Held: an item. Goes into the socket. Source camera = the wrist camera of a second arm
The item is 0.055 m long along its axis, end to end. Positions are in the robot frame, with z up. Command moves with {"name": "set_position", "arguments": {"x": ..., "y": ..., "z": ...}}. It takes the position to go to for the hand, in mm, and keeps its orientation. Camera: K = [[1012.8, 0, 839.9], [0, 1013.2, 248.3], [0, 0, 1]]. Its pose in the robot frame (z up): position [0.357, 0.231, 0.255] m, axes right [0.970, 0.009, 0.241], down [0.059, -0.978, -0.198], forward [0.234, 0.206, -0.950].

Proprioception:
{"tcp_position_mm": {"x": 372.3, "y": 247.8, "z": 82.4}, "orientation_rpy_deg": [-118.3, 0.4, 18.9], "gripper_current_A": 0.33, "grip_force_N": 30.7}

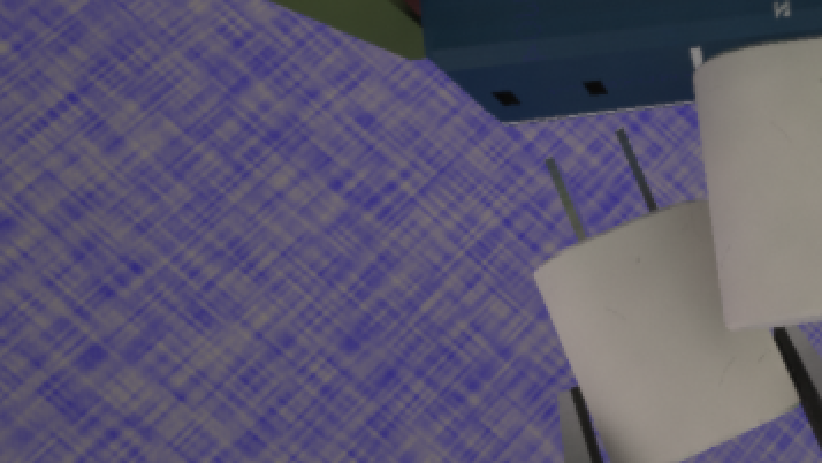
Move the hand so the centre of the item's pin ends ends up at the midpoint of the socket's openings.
{"name": "set_position", "arguments": {"x": 367.3, "y": 247.2, "z": 109.3}}
